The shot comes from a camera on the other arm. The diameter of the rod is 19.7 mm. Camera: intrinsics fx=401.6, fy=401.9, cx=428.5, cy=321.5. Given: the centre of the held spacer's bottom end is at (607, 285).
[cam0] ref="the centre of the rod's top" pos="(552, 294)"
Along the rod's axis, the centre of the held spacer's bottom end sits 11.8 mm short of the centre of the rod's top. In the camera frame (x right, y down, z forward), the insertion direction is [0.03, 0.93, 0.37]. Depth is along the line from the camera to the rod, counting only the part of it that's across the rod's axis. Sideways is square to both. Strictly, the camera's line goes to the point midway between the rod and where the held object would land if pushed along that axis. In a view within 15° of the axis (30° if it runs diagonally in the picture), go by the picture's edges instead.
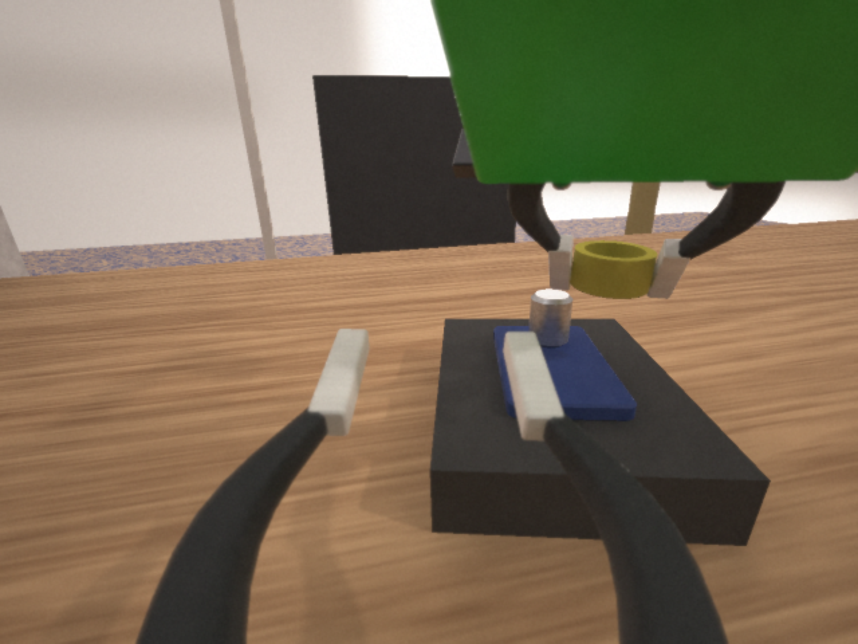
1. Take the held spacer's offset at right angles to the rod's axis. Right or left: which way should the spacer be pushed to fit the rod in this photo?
It should be pushed to the left.
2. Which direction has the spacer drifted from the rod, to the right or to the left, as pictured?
It has drifted to the right.
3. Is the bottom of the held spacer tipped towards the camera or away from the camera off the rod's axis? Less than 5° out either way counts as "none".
none
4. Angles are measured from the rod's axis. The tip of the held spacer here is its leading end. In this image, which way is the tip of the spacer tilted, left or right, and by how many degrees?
Left, 2 degrees
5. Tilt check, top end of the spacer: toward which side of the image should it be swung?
Left
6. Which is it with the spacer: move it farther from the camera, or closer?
Move it farther from the camera, 20 mm.
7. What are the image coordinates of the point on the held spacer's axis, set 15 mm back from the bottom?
(614, 250)
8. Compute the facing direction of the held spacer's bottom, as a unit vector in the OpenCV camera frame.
[0.01, 0.90, 0.43]
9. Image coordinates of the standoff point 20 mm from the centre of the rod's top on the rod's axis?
(555, 253)
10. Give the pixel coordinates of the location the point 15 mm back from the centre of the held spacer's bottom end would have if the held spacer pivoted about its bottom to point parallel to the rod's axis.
(613, 249)
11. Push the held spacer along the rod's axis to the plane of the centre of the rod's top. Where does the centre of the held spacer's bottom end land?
(604, 312)
